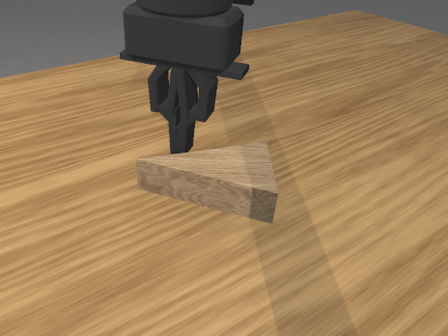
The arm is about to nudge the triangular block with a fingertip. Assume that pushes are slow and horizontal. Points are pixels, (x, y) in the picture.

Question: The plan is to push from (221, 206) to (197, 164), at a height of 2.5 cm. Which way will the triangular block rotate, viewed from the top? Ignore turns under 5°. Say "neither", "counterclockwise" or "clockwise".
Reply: clockwise

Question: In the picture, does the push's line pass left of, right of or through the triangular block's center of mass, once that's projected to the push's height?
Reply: Left of it

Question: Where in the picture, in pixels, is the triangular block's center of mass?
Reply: (225, 178)
